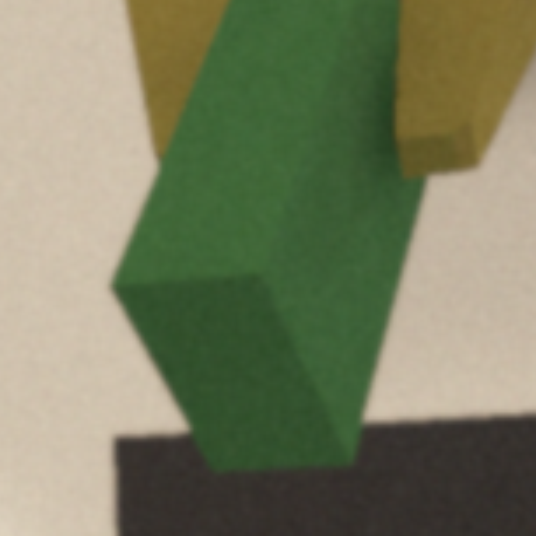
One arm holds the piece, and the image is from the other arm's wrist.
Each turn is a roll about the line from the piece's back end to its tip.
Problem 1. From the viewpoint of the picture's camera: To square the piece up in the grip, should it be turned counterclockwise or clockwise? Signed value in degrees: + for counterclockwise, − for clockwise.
-7

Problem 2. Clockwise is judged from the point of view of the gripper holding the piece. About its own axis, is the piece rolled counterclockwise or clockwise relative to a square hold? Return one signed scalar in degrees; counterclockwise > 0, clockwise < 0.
-7
